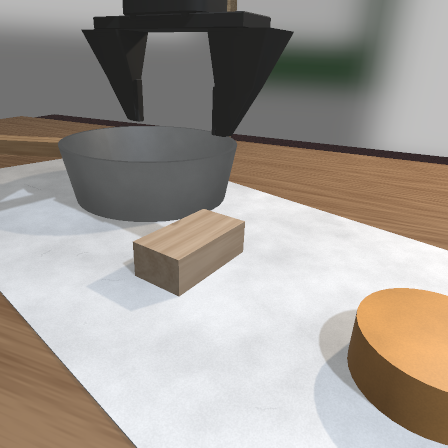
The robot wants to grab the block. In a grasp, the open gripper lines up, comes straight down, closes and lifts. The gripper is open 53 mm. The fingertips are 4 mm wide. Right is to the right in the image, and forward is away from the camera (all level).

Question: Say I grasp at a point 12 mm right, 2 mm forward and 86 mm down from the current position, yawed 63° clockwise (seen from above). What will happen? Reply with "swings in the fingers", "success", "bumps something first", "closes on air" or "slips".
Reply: bumps something first
